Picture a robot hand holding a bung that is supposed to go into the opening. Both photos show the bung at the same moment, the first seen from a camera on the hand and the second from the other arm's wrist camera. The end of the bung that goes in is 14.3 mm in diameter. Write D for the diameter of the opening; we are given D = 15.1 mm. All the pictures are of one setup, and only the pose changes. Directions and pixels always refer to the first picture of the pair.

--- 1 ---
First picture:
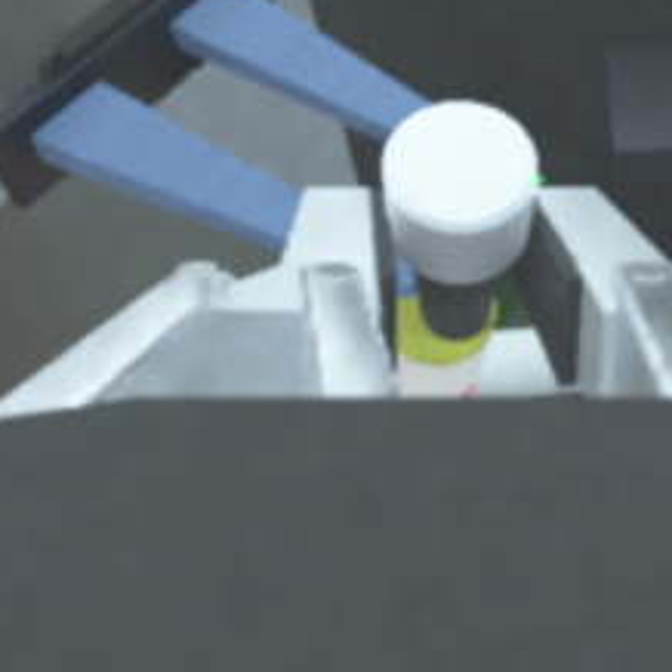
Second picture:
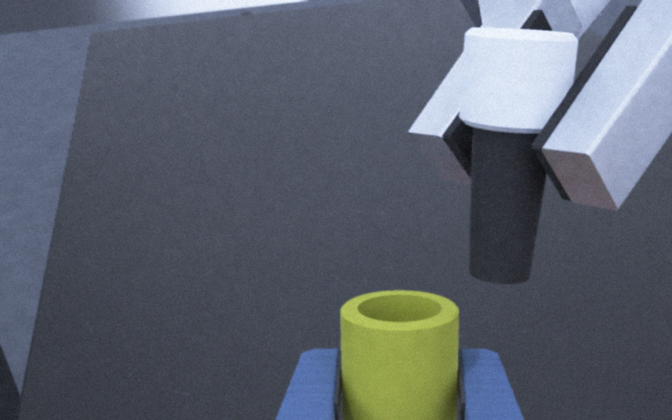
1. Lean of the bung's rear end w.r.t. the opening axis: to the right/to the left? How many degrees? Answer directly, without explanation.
Left, 4.3 degrees
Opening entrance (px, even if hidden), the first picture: [455, 187]
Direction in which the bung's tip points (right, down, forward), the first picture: [0.08, 0.56, 0.83]

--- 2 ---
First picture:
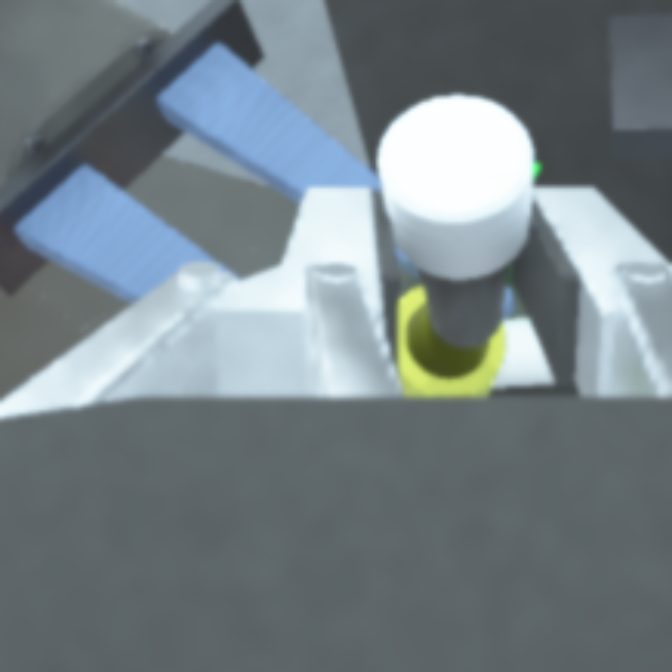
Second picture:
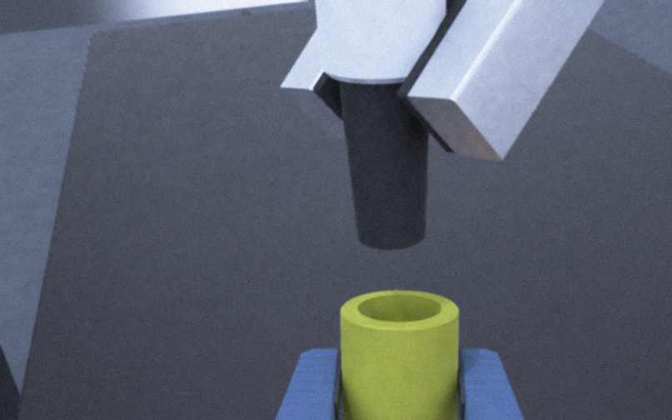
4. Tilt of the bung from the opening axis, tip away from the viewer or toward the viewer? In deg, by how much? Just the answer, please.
Toward, 6.3 degrees
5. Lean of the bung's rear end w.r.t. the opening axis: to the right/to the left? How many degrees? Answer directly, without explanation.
Left, 10.0 degrees
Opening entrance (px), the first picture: [447, 337]
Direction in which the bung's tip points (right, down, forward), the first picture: [0.13, 0.60, 0.79]

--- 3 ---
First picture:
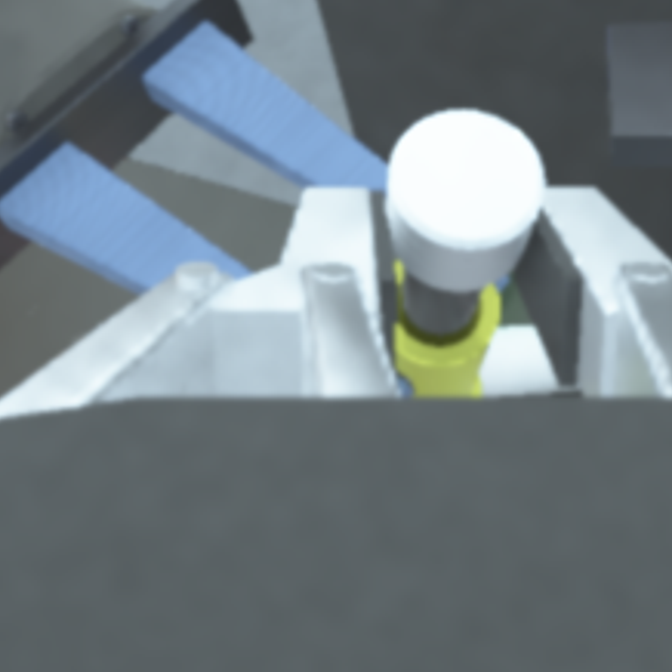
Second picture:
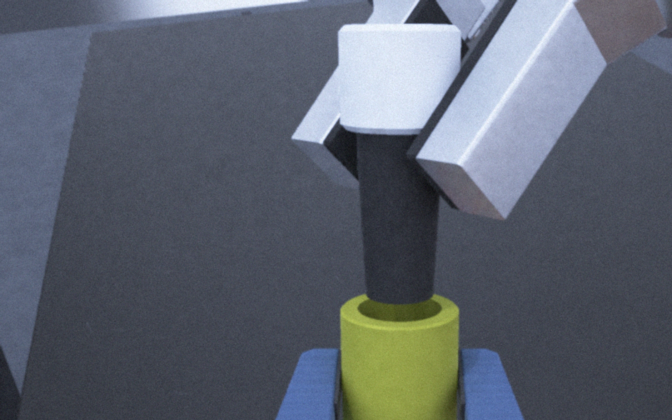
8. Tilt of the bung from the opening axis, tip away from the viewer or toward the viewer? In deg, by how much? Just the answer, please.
0.0 degrees
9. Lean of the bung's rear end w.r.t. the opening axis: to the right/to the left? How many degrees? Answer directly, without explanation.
0.0 degrees
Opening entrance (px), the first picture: [437, 304]
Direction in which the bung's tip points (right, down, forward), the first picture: [0.00, 0.49, 0.87]

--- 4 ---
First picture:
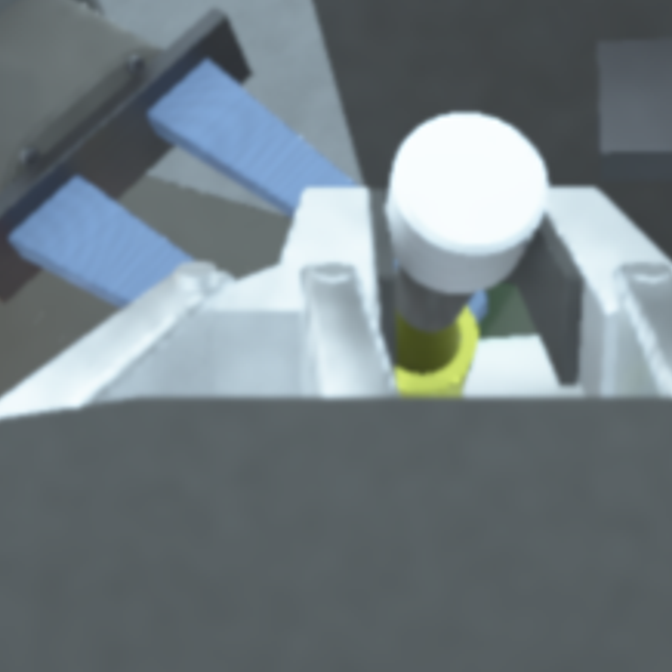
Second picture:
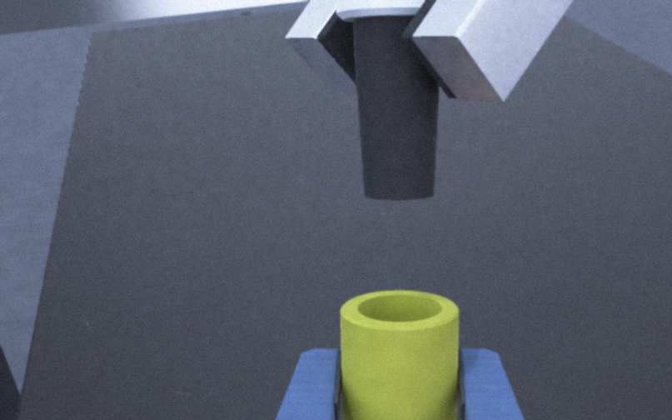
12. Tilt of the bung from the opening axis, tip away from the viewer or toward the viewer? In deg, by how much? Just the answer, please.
Away, 0.8 degrees
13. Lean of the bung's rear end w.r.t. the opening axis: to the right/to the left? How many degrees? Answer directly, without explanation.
Right, 2.8 degrees
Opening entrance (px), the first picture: [420, 335]
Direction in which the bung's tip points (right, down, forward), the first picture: [-0.04, 0.47, 0.88]

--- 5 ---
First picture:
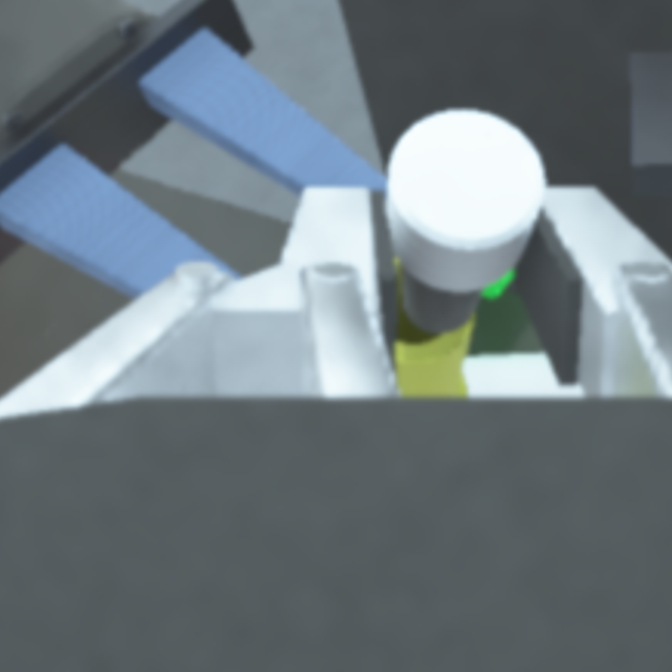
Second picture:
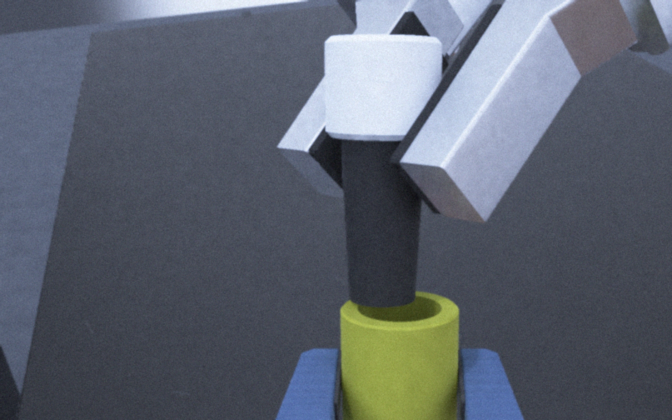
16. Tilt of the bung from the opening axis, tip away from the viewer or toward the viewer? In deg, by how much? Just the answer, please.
Away, 1.9 degrees
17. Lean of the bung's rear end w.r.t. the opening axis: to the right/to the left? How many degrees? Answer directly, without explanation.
Right, 1.7 degrees
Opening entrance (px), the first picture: [412, 302]
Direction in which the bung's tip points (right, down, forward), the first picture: [0.00, 0.49, 0.87]
